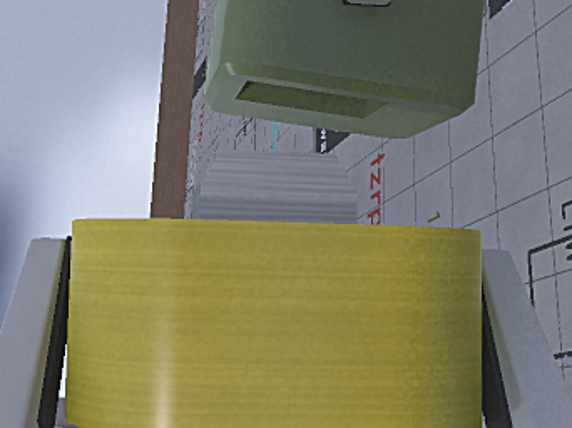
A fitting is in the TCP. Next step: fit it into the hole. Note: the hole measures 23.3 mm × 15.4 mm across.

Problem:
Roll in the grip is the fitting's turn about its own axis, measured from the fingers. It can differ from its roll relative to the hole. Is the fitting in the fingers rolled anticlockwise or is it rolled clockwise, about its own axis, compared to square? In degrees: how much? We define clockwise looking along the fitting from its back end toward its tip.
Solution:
Clockwise, 6 degrees
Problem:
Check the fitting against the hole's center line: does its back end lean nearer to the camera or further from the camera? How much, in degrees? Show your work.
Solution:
If it were straight, the fitting would be seen about 82° from end-on
It's seen about 83° from end-on
Its back end leans 83 - 82 = 1° further from the camera, so its tip points nearer to the camera
Final answer: Further, 1 degree
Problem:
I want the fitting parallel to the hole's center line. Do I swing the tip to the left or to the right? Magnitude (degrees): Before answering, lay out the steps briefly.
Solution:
Tip at (271, 156)
30 mm back along its center line: (267, 356)
If it were straight, that would be at (246, 355)
The difference has a component of 20.8 px to the right
At about 6.77 px/mm, that's 20.8 / 6.77 = 3.1 mm
Its back end leans asin(3.1 / 30) = 6° that way, so its tip points to the left
Final answer: Right, 6 degrees
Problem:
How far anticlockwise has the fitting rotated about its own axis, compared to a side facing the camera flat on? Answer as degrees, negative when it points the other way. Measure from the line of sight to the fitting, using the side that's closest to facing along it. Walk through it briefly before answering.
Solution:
Across its tip, its midline runs from (216, 153) to (326, 158)
Square to the camera, that would run from (215, 155) to (327, 157)
So it's rolled about 10° clockwise
Final answer: -10
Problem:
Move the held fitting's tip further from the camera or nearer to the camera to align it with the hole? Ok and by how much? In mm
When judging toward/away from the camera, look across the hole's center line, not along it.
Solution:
Further, 12.7 mm
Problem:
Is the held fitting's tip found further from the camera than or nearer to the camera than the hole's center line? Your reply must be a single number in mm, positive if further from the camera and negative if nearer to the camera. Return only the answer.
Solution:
-12.7
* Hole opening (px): (308, 100)
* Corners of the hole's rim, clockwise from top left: (247, 80), (389, 102), (363, 118), (234, 99)
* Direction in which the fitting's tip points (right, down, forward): [0.03, -0.99, 0.10]
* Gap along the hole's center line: 12.0 mm
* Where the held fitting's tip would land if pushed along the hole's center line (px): (281, 79)
